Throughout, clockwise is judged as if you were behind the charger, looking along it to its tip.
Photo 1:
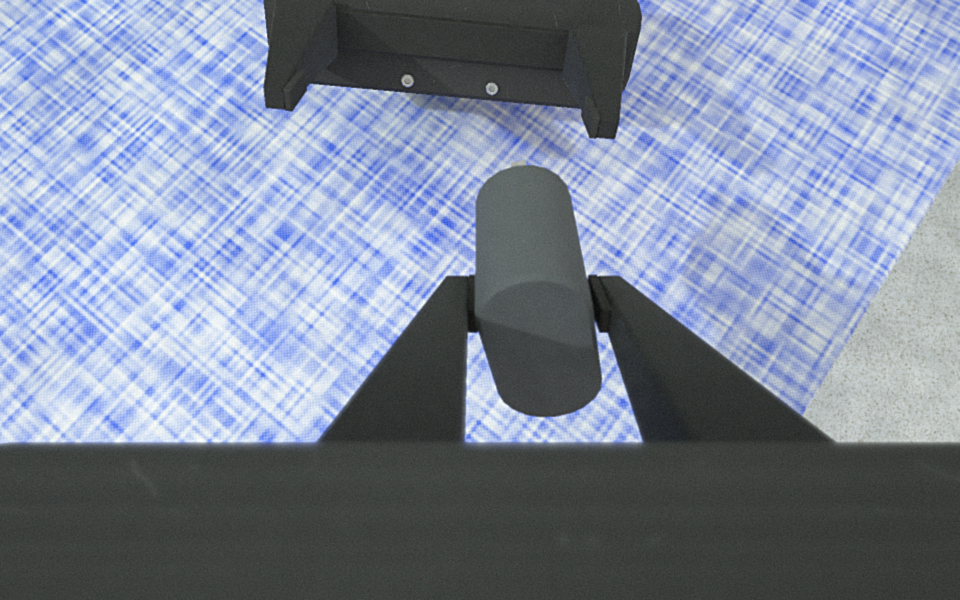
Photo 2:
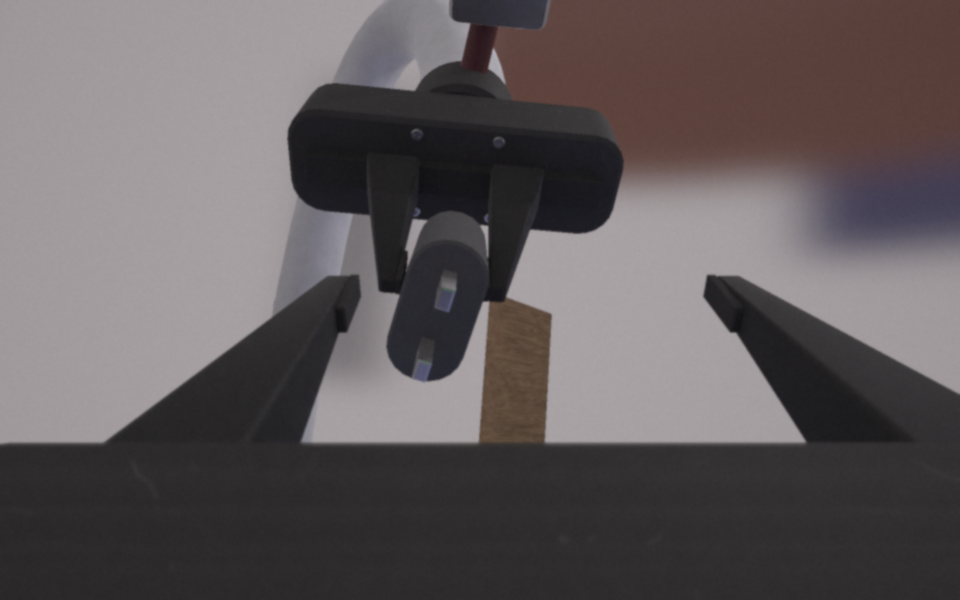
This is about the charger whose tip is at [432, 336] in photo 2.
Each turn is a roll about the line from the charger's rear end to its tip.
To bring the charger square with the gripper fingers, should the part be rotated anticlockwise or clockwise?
clockwise
